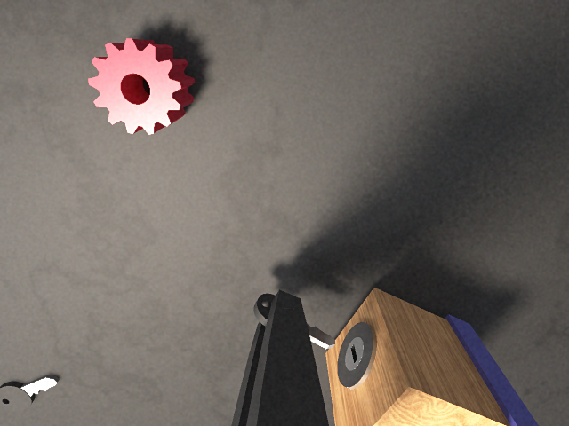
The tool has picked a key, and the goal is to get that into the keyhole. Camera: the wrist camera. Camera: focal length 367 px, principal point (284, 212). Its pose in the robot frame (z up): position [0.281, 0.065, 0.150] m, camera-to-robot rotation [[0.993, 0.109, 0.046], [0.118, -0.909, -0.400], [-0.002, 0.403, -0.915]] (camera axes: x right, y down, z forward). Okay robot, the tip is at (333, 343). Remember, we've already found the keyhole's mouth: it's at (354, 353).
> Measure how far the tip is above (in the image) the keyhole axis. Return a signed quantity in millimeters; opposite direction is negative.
0.6

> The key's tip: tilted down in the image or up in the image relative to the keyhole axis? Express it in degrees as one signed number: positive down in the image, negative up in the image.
6

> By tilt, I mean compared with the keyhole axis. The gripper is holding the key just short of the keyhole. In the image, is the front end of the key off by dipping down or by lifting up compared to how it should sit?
down

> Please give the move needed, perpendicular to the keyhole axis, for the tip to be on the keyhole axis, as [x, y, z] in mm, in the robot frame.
[0.0, 0.0, 1.0]

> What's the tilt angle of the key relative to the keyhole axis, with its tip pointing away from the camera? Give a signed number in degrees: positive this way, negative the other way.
-7

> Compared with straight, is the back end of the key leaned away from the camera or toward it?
Away from the camera

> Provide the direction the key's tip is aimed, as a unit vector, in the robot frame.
[0.92, -0.35, 0.15]

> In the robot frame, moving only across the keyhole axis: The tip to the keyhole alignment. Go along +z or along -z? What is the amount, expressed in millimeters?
+z, 1.0 mm

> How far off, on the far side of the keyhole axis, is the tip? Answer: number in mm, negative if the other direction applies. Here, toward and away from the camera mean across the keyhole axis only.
0.8

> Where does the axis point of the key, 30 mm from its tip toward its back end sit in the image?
(274, 311)

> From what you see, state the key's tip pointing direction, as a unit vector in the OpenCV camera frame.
[0.88, 0.48, 0.04]

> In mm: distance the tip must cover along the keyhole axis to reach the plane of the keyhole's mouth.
10.2 mm

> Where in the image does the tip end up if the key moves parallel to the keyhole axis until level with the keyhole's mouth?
(353, 351)

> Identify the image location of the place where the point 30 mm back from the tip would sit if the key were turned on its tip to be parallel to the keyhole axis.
(273, 318)
